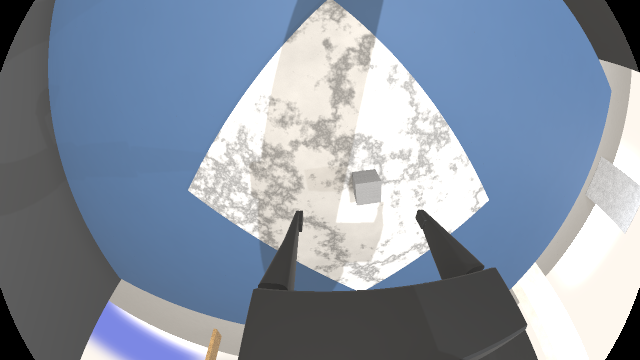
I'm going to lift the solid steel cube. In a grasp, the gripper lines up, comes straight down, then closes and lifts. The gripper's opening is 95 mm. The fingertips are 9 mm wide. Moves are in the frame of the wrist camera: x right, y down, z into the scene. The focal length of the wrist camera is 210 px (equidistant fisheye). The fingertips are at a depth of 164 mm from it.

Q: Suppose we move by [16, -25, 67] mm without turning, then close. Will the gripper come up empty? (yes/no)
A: no

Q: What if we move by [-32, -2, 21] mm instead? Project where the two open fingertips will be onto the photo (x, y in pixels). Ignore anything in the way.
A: [270, 208] and [375, 209]

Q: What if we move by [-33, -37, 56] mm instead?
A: [276, 171] and [365, 172]

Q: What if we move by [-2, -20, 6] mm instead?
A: [301, 189] and [411, 189]

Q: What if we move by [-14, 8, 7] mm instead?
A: [286, 223] and [397, 222]
